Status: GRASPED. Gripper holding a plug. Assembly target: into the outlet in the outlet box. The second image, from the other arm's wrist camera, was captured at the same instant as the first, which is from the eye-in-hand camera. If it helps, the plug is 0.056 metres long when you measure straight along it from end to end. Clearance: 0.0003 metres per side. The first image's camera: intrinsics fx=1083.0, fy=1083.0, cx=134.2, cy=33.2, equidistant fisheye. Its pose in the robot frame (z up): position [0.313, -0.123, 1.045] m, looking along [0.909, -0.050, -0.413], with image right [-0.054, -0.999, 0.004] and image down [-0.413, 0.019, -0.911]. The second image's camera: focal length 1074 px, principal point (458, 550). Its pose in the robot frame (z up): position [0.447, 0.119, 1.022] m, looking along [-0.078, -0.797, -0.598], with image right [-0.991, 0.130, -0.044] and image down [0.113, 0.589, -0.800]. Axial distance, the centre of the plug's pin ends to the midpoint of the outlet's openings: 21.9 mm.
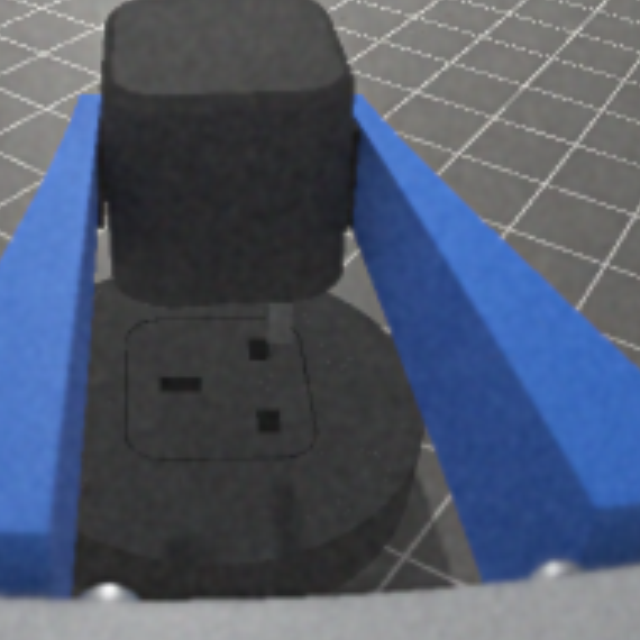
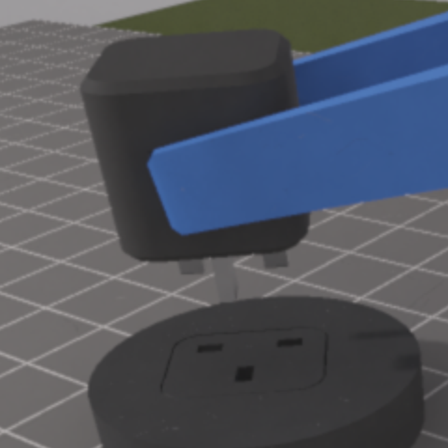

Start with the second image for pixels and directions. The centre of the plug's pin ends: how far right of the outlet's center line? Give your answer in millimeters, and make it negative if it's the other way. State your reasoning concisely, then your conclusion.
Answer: Bottom at (232, 283), outlet at (247, 360)
Gap along the axis ≈ 21.9 mm
Pushed straight in, it lands at (246, 361)
Its miss has a component of 0.8 px left
Scale that way ≈ 3.77 px/mm
Offset = 0.8 / 3.77 = 0.2 mm
Answer: -0.2
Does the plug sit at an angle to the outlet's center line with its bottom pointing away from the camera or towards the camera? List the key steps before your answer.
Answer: Bottom at (232, 283)
50 mm back along its center line: (192, 79)
If it were straight, that would be at (195, 77)
The difference has a component of 2.1 px towards the camera
At about 1.02 px/mm, that's 2.1 / 1.02 = 2.1 mm
Its tail end leans asin(2.1 / 50) = 2° that way, so its bottom points away from the camera
Answer: away
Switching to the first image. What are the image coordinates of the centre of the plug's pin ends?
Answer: (222, 301)
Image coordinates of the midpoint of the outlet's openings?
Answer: (217, 384)
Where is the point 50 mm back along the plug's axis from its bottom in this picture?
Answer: (222, 67)
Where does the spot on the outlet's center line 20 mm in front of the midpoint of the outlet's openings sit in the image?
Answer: (222, 309)
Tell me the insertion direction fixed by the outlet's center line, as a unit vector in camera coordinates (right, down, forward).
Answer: [0.00, 0.91, 0.41]
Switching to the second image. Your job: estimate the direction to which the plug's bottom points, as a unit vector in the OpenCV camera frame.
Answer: [0.05, 0.77, 0.63]
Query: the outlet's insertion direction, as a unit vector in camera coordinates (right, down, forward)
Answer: [0.04, 0.80, 0.60]
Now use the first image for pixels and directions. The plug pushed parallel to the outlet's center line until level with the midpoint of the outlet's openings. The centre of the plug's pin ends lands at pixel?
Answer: (217, 383)
